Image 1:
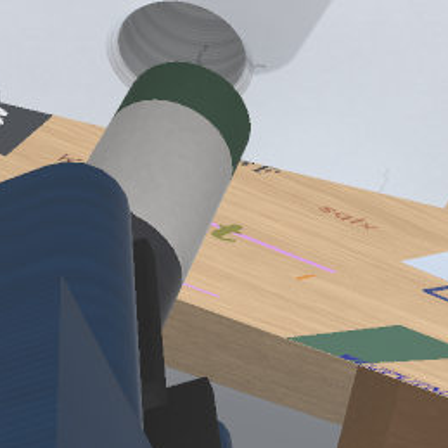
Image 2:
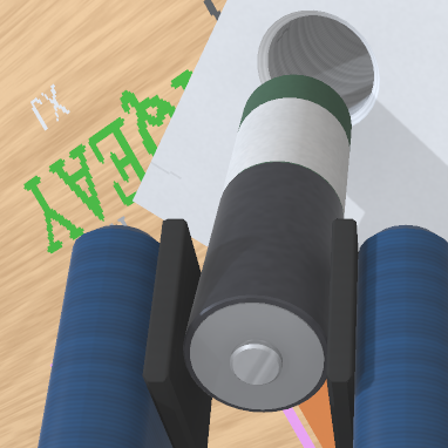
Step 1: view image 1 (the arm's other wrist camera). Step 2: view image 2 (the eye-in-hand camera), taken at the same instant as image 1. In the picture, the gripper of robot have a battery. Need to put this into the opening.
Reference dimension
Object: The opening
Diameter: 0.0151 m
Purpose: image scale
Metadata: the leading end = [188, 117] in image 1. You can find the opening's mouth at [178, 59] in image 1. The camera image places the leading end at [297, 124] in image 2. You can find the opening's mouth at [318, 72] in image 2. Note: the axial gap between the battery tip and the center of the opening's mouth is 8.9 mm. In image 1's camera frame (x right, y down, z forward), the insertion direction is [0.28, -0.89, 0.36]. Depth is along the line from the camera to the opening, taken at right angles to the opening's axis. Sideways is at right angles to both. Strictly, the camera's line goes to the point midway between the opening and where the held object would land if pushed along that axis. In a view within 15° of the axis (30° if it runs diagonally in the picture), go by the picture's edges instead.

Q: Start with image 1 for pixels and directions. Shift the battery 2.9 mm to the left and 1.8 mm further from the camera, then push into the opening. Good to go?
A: No. Swing the battery's back end 8 degrees to the right and 12 degrees further from the camera, pivoting on its leading end. Then make that move, and slide it straight in.

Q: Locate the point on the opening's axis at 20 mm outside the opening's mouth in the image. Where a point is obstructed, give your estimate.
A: [134, 201]

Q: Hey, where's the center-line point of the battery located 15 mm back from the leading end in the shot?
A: [142, 205]

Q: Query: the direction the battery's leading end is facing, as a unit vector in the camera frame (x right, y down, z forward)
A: [0.38, -0.75, 0.54]

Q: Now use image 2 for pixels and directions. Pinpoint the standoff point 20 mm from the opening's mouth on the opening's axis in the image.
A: [268, 138]

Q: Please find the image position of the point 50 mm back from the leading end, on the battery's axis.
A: [257, 358]

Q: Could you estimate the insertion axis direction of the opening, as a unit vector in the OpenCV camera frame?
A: [0.24, -0.58, 0.78]

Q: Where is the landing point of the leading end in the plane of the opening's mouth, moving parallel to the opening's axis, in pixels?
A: [317, 96]

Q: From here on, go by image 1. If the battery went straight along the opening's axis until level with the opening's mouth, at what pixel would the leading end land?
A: [206, 56]
